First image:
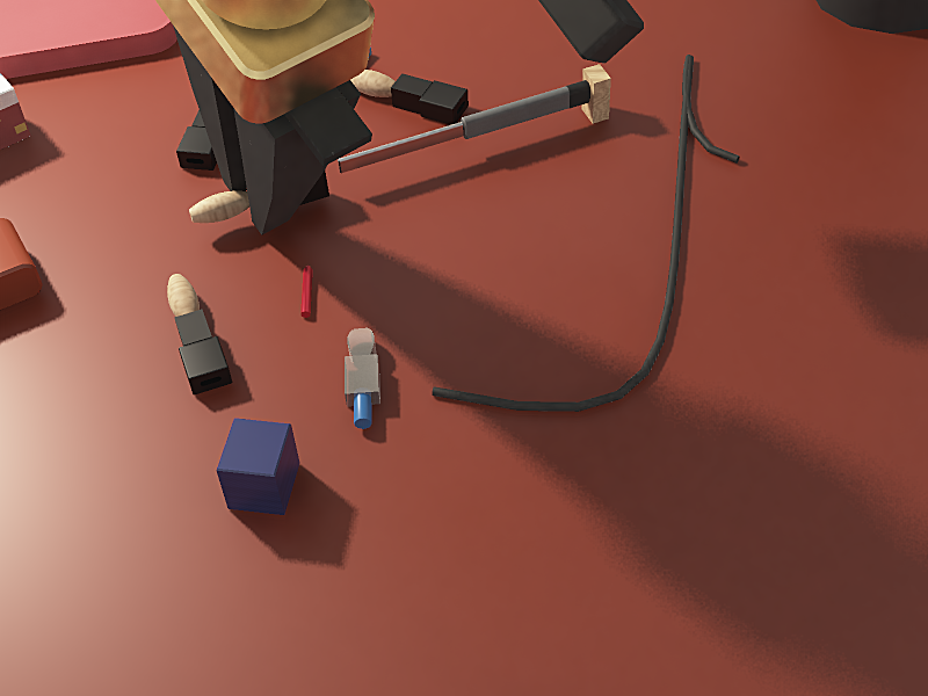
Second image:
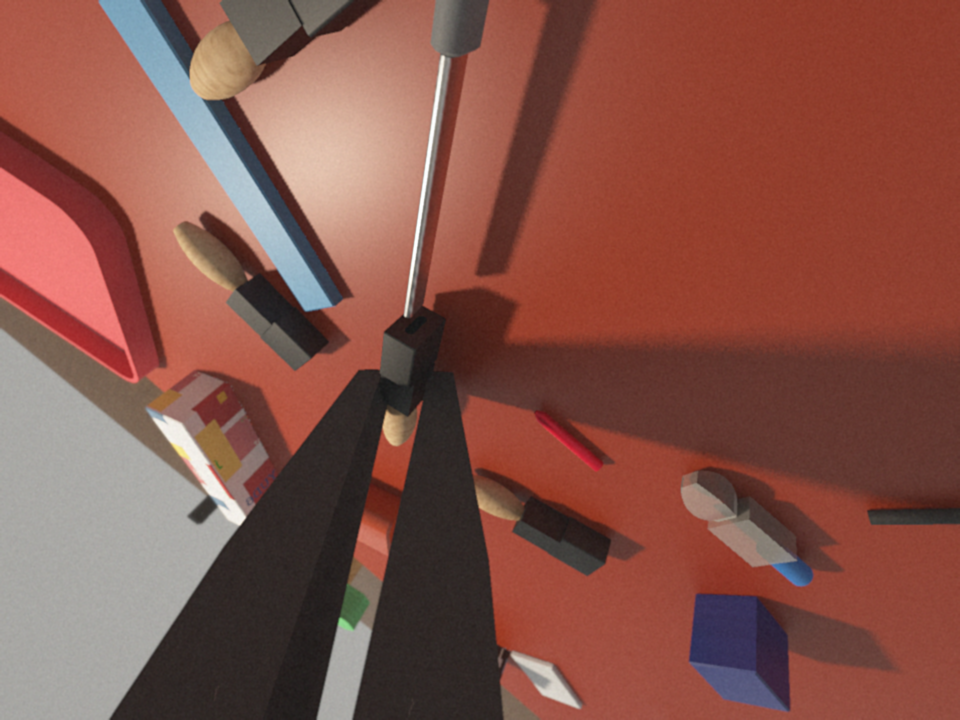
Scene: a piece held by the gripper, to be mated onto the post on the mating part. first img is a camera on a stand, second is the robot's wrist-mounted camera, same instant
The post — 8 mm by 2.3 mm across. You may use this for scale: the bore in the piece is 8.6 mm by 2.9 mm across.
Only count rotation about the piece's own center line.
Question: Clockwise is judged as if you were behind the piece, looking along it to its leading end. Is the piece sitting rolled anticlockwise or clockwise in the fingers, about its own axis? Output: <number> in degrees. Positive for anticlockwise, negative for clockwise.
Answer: 26
